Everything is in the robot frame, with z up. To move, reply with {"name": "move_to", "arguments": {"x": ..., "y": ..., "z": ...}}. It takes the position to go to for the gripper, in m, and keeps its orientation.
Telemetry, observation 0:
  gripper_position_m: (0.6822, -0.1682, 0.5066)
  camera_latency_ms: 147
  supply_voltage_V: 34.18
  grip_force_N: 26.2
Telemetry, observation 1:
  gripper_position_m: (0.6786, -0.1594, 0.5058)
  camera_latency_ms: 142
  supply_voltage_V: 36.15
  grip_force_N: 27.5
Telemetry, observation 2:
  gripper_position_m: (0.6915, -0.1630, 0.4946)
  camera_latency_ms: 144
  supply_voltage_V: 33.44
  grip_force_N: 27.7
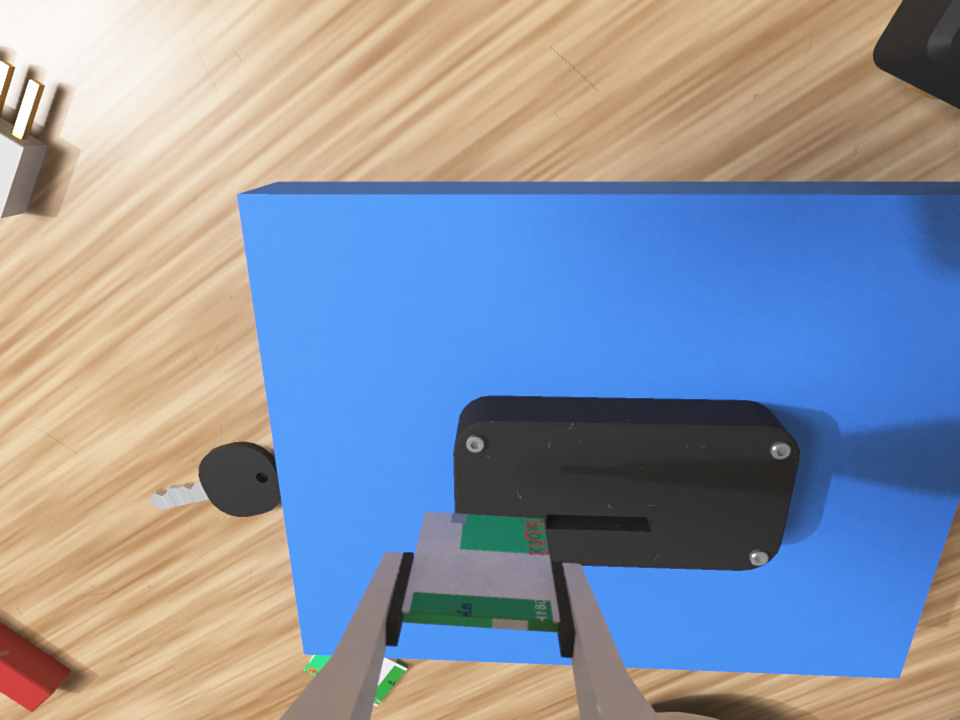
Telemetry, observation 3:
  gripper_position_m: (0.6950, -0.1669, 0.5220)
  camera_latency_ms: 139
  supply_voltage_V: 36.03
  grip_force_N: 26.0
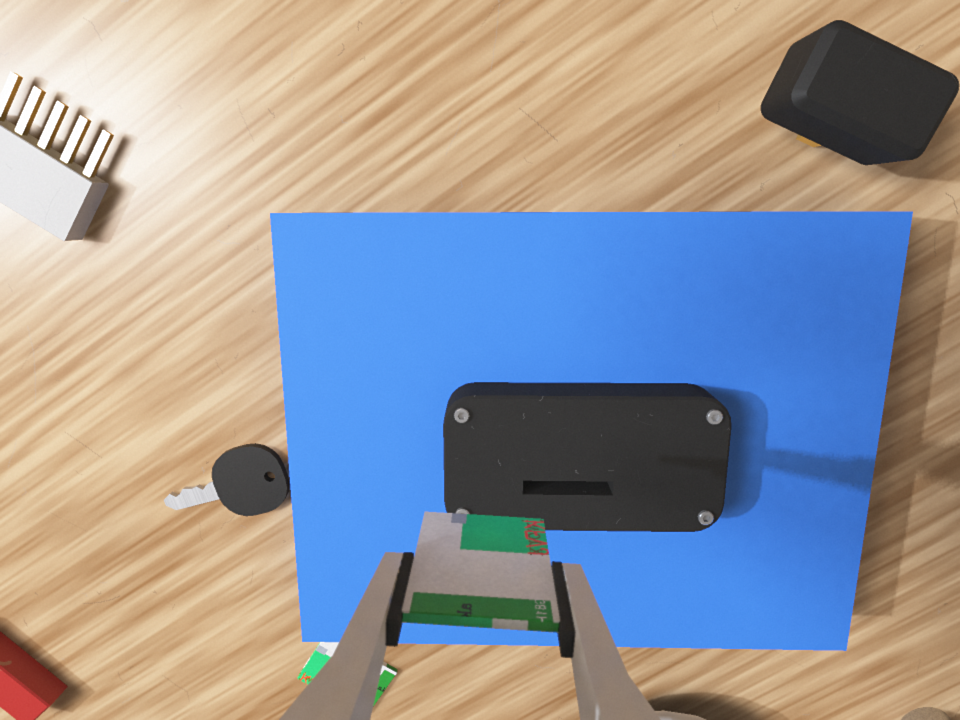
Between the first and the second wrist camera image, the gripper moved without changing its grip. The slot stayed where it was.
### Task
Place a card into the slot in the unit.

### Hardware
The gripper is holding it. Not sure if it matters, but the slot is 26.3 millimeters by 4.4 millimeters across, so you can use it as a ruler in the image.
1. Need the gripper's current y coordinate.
-0.1669 m
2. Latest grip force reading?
26.0 N
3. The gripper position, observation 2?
(0.6915, -0.1630, 0.4946)
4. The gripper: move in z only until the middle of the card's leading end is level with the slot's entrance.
{"name": "move_to", "arguments": {"x": 0.6950, "y": -0.1669, "z": 0.4695}}
